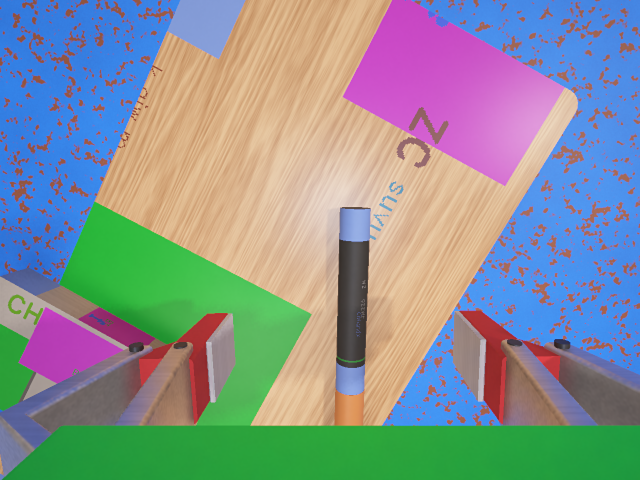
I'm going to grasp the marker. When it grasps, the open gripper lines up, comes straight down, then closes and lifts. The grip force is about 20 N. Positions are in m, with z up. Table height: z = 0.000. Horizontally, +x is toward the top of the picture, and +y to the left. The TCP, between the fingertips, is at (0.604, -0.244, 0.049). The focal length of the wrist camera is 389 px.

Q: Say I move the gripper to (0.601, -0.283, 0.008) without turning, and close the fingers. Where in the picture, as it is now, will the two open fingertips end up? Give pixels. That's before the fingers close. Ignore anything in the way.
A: (325, 312) and (503, 310)

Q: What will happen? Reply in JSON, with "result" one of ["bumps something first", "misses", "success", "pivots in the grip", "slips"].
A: {"result": "success"}
